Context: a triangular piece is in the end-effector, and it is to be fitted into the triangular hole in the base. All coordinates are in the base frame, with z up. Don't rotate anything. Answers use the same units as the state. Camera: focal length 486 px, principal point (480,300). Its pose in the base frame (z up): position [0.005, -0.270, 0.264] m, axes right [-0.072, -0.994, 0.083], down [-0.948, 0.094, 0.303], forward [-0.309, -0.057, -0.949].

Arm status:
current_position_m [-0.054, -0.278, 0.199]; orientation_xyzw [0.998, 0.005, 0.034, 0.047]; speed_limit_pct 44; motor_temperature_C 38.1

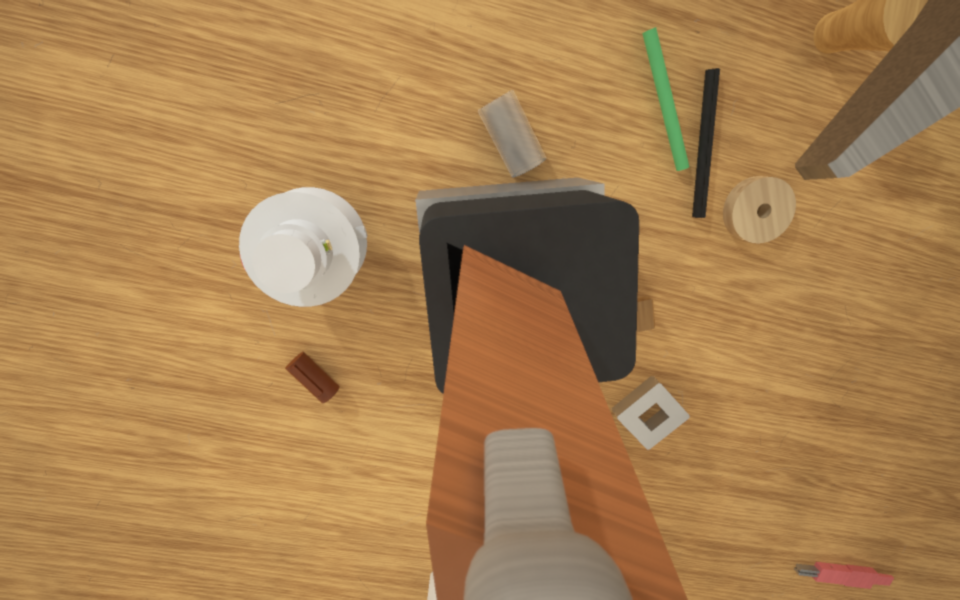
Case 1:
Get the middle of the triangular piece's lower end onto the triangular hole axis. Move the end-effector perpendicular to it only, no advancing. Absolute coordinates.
[-0.054, -0.273, 0.199]
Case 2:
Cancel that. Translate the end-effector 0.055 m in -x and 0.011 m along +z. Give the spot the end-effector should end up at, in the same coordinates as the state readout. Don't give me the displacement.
[-0.109, -0.278, 0.210]
